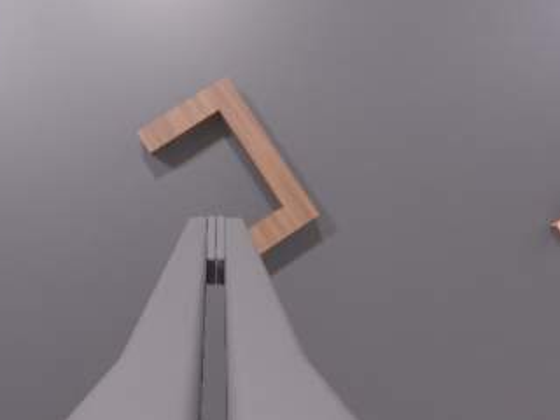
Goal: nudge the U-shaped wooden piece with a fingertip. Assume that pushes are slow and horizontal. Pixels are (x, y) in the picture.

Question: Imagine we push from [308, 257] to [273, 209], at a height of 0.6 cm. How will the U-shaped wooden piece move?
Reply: It slides along with almost no turn.
